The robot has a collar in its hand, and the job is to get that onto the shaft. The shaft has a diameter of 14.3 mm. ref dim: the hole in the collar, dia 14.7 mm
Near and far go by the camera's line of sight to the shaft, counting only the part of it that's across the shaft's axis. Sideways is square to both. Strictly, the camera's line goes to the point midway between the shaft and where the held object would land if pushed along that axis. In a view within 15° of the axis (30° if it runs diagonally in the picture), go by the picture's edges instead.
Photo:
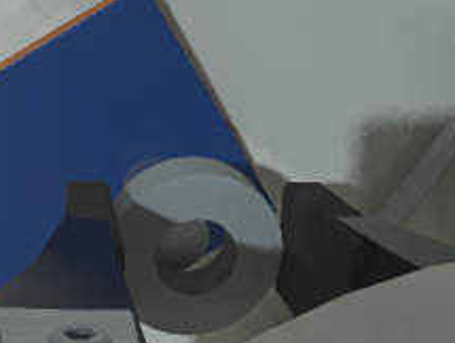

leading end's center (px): (186, 236)
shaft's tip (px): (171, 238)
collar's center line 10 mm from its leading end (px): (196, 257)
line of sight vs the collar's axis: 25°
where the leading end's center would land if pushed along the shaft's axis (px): (186, 234)
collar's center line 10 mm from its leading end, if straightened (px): (194, 257)
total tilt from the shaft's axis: 2°
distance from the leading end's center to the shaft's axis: 2.8 mm
